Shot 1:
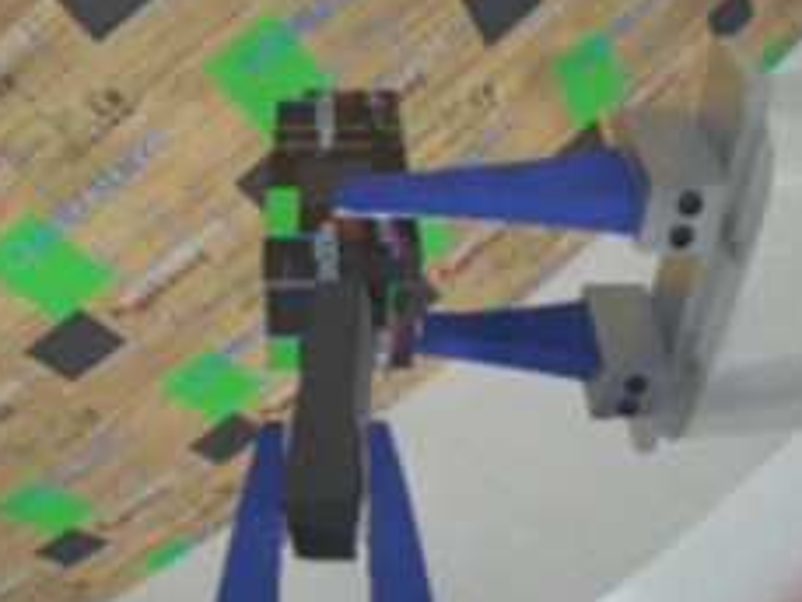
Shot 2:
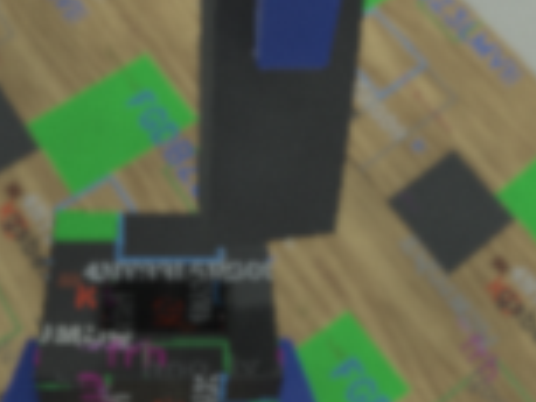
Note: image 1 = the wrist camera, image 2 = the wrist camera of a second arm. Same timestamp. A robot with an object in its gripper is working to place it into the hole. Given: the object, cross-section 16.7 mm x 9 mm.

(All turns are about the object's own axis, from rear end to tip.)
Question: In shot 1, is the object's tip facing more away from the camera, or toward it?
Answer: Away
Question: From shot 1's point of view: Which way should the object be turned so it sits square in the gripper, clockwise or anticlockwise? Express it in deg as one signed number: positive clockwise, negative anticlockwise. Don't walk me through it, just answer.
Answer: 8
